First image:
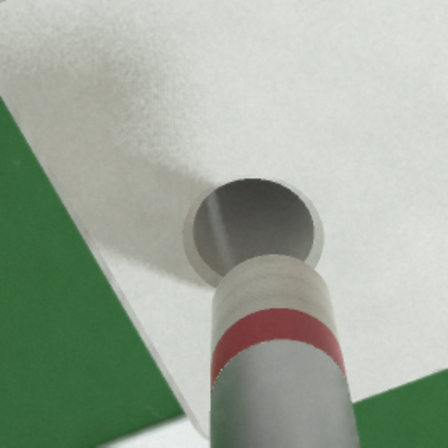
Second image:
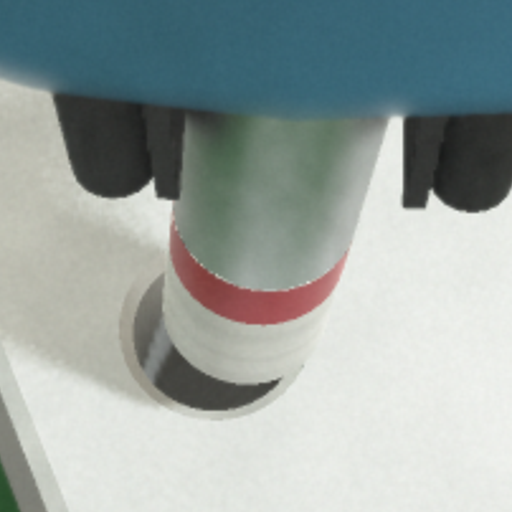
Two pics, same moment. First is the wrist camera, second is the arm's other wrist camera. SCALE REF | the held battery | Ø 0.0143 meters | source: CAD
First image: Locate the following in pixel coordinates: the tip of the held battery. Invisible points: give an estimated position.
[271, 308]
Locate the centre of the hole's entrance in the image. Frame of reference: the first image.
[253, 237]
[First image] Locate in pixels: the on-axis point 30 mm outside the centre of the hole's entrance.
[240, 395]
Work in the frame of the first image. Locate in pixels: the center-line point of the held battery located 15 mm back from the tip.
[278, 381]
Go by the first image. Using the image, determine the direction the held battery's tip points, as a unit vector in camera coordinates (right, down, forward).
[-0.06, -0.22, 0.97]
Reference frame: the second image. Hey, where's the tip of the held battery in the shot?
[244, 309]
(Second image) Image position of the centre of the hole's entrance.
[215, 327]
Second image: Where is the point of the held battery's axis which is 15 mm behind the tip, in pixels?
[261, 229]
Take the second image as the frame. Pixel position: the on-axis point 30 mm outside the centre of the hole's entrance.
[212, 200]
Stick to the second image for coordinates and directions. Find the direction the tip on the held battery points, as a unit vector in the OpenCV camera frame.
[-0.11, 0.46, 0.88]
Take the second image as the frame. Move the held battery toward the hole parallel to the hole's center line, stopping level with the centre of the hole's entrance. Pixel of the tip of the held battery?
[244, 351]
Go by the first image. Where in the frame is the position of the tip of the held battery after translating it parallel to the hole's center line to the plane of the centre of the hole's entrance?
[274, 253]
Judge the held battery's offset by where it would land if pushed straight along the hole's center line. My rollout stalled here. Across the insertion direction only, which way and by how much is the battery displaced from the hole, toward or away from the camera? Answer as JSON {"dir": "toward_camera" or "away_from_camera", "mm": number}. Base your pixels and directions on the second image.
{"dir": "toward_camera", "mm": 2.4}
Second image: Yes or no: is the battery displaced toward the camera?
Yes
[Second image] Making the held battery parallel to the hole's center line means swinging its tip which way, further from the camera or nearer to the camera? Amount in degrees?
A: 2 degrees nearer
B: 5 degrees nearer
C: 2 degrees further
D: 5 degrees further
D
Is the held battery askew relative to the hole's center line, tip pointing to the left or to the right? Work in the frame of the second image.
left
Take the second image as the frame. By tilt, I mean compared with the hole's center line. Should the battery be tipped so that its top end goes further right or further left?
left
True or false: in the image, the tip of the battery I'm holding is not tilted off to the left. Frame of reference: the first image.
False
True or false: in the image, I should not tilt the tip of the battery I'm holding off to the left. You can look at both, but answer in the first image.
True
